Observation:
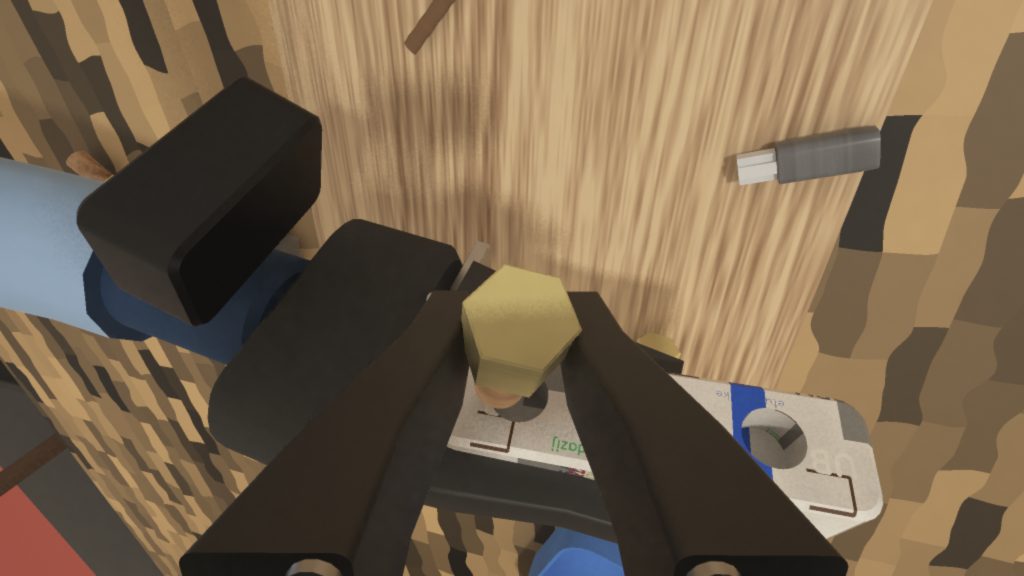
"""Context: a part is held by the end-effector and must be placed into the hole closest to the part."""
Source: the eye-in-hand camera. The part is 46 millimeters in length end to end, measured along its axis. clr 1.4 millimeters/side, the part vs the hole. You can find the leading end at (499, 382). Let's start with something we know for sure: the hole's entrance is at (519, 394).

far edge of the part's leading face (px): (498, 358)
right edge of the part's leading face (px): (525, 381)
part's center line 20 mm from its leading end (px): (508, 358)
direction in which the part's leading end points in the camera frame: [-0.13, 0.44, 0.89]
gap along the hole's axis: 8.5 mm
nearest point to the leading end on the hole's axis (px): (518, 380)

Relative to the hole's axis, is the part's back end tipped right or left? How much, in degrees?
7.8° right

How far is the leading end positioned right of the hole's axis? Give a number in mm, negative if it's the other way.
-5.2

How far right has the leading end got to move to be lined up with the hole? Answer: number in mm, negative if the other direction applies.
5.2

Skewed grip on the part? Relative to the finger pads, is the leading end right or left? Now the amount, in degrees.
7.0° left

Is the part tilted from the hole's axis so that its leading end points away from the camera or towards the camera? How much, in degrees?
10.6° away

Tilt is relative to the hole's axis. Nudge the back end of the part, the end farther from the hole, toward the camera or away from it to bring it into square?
Away from it
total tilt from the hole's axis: 13.1°
